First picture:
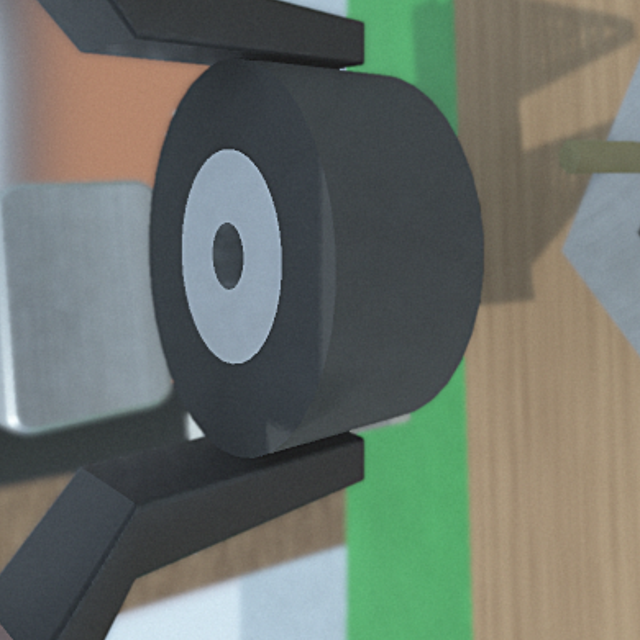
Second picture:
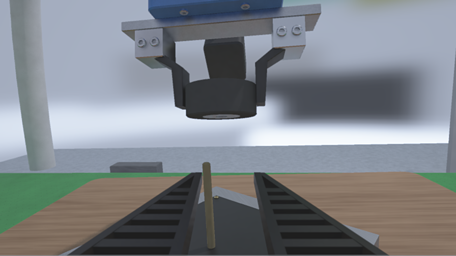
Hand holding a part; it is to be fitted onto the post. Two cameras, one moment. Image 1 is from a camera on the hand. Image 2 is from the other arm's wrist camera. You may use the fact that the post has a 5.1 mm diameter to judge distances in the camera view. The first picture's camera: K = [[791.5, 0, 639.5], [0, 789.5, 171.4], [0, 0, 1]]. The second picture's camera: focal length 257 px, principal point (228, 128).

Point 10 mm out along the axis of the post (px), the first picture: (505, 156)
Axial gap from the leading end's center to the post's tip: 2.84 cm
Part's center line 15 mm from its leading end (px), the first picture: (255, 253)
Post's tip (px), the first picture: (565, 156)
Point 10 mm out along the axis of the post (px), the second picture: (205, 146)
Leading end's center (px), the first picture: (376, 243)
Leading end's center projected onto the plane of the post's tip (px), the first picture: (565, 231)
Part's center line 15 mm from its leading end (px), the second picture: (220, 91)
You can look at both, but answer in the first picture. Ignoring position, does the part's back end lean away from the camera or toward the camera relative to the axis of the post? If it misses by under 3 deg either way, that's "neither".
Toward
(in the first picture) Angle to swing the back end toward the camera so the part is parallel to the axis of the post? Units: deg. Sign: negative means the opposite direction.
-12
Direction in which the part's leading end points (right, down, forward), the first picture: [0.62, 0.00, 0.79]
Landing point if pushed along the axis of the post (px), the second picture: (223, 162)
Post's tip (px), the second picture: (206, 162)
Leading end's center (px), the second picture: (221, 116)
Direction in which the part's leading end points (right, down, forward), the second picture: [0.03, 1.00, -0.06]
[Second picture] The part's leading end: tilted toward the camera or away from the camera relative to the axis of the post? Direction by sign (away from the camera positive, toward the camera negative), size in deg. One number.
-12
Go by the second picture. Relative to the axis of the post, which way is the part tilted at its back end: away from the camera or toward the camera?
Away
